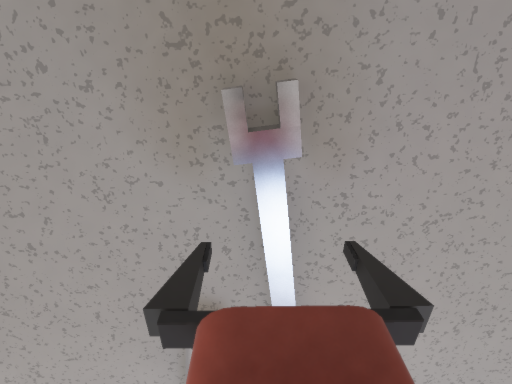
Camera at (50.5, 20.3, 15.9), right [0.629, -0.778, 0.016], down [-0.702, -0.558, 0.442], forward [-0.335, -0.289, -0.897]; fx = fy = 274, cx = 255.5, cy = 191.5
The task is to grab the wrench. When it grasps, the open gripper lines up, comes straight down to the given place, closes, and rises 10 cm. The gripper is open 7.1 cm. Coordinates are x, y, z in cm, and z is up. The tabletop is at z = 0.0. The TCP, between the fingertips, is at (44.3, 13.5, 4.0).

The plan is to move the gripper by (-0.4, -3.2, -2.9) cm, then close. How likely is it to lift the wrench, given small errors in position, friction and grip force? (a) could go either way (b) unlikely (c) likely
a

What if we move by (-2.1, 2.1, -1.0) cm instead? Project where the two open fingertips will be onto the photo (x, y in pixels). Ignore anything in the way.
(162, 241) and (286, 240)

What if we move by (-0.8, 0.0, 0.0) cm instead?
(203, 255) and (333, 254)

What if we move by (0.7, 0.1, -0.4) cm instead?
(218, 232) and (349, 232)
